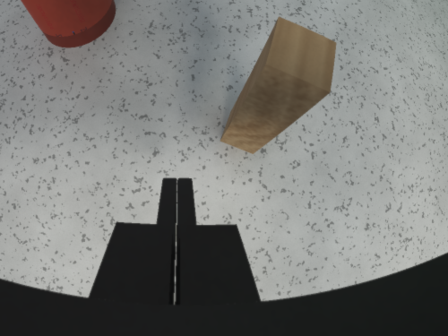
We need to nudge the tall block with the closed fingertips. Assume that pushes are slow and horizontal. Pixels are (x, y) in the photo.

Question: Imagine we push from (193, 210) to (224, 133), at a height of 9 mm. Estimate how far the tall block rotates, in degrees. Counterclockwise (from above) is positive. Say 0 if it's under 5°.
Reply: -27
